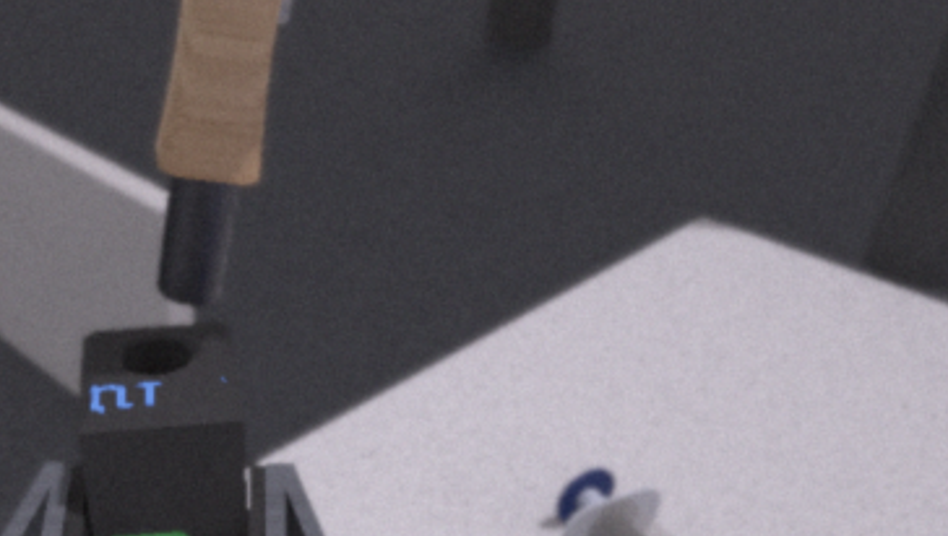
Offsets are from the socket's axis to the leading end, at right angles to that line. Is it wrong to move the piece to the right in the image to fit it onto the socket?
Yes
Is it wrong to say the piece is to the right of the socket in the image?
No
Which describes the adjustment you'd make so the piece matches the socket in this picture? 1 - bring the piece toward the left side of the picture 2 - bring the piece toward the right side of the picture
1
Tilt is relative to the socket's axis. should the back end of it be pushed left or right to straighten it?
left
